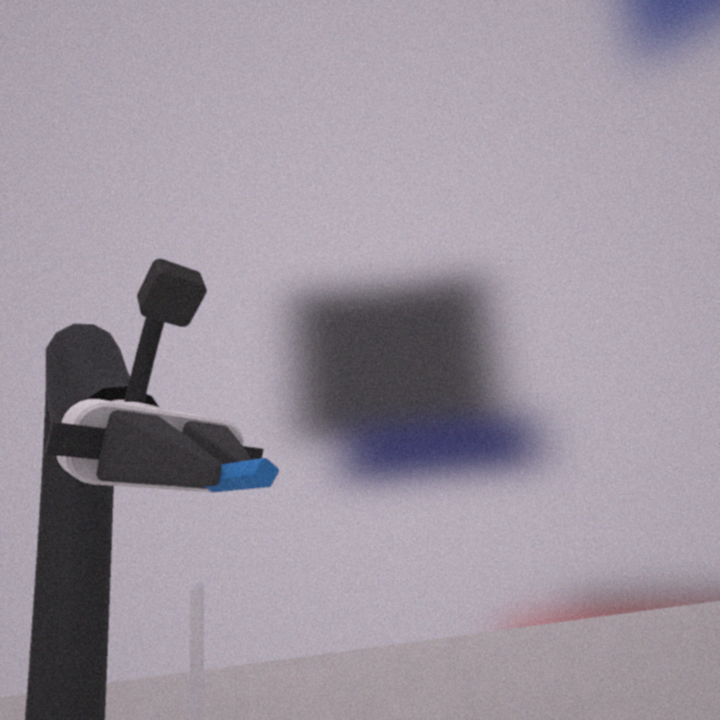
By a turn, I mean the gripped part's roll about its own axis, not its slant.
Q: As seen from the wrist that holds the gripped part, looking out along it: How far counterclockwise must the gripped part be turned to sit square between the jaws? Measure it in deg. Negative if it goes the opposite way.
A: -30

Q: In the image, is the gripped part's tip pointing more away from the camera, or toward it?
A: toward

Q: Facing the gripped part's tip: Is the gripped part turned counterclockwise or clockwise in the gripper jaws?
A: clockwise

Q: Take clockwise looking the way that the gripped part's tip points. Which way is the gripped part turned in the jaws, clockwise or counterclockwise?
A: counterclockwise

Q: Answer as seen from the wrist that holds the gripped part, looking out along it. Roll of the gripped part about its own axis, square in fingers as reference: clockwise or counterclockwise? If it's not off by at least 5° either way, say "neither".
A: counterclockwise
